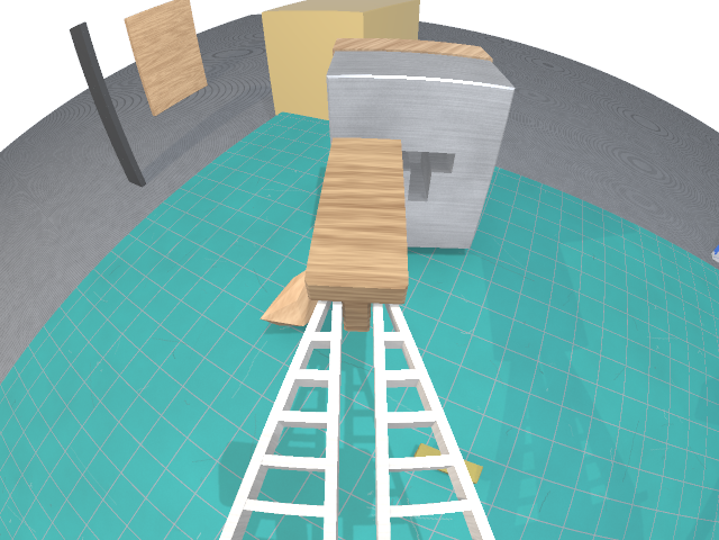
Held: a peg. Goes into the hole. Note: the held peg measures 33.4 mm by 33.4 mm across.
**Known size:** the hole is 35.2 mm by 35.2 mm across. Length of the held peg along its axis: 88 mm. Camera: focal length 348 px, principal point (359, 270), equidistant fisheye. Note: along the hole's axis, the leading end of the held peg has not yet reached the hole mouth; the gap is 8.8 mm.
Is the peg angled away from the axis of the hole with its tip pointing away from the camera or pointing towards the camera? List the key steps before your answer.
If it were straight, the peg would be seen about 34° from end-on
It's seen about 36° from end-on
Its rear end leans 36 - 34 = 2° away from the camera, so its tip points towards the camera
Answer: Towards
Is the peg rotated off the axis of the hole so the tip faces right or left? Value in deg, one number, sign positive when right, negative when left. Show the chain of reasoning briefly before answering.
Tip at (366, 164)
50 mm back along its center line: (361, 233)
If it were straight, that would be at (364, 231)
The difference has a component of 3.1 px left
At about 2.38 px/mm, that's 3.1 / 2.38 = 1.3 mm
Its rear end leans asin(1.3 / 50) = 1° that way, so its tip points right
Answer: 1
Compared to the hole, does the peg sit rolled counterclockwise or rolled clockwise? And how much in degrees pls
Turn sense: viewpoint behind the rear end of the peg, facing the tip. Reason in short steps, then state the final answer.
Across its tip, its midline runs from (336, 163) to (396, 165)
Matched to the hole, that would run from (337, 163) to (396, 165)
So it's rolled about 1° clockwise
Answer: 1° clockwise
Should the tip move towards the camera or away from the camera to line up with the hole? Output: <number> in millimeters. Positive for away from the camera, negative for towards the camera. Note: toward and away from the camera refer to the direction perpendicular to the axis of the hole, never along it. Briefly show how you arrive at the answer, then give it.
Tip at (366, 164), hole at (420, 177)
Gap along the axis ≈ 8.8 mm
Pushed straight in, it lands at (366, 155)
Its miss has a component of 26.2 px towards the camera
Scale that way ≈ 1.48 px/mm
Offset = 26.2 / 1.48 = 17.7 mm
Answer: 17.7
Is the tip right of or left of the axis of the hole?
Left
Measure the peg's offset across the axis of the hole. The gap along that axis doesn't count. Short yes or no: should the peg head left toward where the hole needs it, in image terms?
No
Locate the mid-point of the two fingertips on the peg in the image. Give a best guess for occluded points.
(357, 278)
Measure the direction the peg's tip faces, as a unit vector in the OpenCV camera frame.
[0.06, -0.80, 0.60]
